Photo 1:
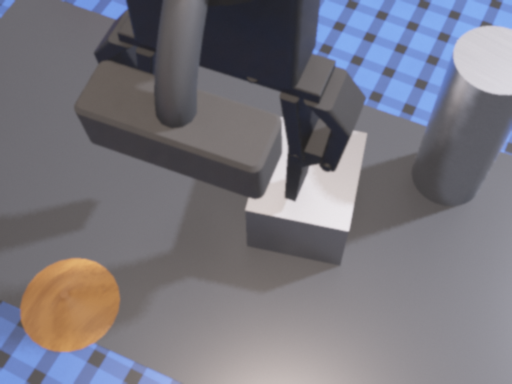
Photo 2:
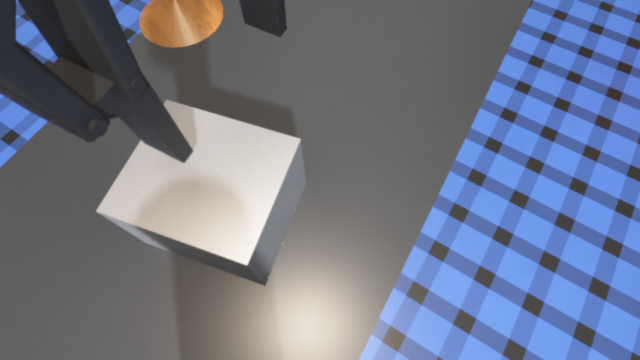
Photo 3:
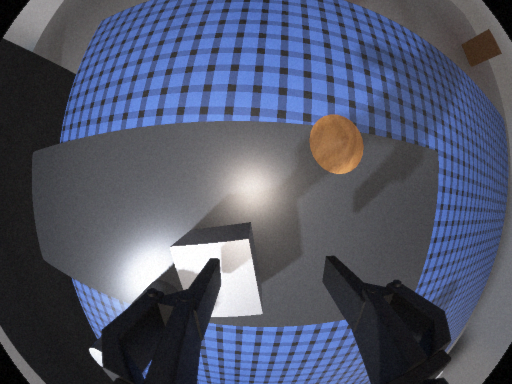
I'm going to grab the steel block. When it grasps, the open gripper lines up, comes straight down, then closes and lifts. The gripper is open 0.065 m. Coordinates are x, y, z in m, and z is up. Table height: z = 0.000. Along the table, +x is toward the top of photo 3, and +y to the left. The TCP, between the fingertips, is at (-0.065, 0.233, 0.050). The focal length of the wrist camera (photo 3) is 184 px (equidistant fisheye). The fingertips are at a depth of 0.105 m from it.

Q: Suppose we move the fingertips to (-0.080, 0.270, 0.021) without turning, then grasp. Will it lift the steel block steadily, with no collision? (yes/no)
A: yes

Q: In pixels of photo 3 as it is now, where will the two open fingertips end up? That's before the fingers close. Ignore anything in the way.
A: (184, 266) and (263, 270)

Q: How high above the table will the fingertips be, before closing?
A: 0.021 m

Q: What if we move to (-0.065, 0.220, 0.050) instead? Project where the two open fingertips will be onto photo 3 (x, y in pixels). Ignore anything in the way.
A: (240, 272) and (341, 267)

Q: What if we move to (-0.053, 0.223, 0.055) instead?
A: (234, 258) and (344, 254)

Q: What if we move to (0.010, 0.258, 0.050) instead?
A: (176, 149) and (288, 146)

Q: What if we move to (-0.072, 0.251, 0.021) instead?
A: (205, 260) and (288, 261)
